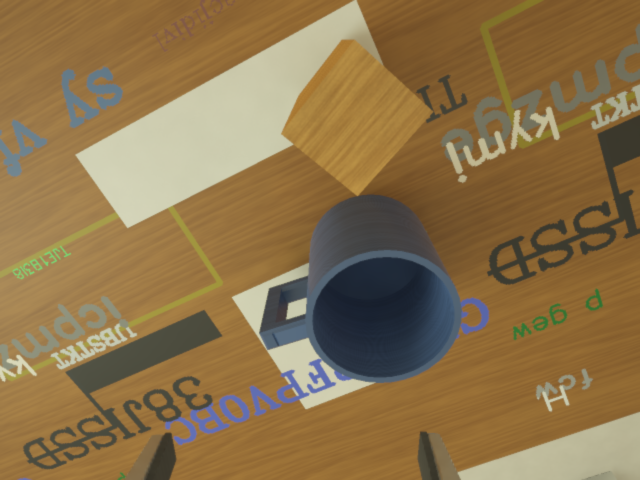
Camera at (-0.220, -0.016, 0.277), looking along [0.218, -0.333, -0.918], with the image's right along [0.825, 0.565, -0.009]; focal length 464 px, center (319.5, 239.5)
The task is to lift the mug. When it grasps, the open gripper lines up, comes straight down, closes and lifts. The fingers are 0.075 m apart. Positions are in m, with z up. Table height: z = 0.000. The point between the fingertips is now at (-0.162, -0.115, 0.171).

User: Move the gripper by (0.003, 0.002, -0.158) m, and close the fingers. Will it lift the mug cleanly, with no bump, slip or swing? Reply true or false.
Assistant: true

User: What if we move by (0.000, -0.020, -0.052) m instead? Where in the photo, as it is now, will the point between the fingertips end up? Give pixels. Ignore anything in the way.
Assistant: (277, 374)

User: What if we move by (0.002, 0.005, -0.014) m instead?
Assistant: (310, 403)
